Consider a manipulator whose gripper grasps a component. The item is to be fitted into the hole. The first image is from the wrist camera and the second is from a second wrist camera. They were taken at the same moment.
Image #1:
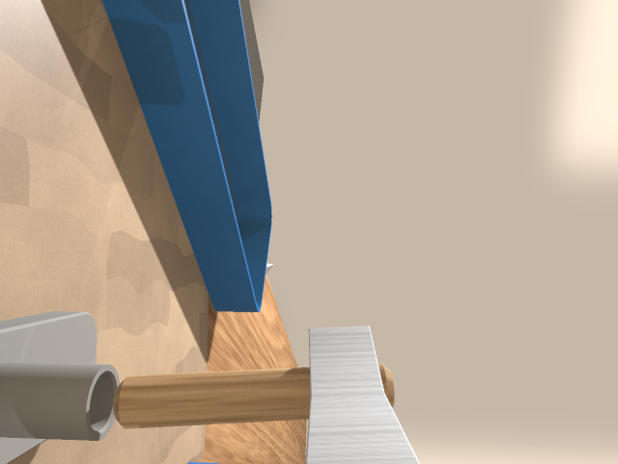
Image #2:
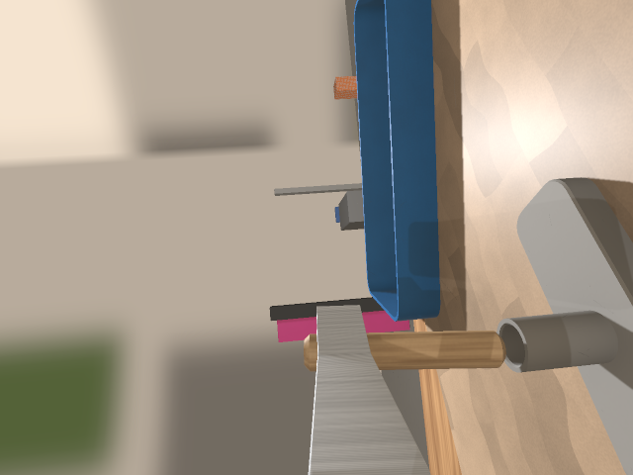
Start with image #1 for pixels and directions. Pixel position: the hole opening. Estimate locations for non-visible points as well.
(104, 401)

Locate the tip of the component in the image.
(119, 402)

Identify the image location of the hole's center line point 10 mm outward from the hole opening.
(153, 403)

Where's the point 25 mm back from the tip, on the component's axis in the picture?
(247, 395)

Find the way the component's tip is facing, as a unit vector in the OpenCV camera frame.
[-1.00, 0.04, -0.02]

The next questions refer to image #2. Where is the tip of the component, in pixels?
(500, 348)

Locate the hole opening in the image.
(511, 345)

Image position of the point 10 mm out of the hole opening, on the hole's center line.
(476, 348)

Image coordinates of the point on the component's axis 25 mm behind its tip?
(407, 350)

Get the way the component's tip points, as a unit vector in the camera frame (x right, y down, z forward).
[1.00, -0.02, -0.02]

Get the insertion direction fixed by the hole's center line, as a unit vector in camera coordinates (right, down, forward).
[0.99, -0.07, 0.08]

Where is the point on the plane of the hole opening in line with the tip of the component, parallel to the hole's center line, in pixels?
(512, 347)

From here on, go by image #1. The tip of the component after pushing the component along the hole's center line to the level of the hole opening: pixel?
(102, 402)

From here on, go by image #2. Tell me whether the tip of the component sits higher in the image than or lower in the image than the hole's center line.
Lower

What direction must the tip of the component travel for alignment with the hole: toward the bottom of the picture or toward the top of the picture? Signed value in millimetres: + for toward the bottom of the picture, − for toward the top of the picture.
-1

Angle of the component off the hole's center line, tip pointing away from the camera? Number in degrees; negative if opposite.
-4

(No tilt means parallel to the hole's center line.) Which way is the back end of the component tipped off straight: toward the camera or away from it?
The back end is tipped away from the camera.
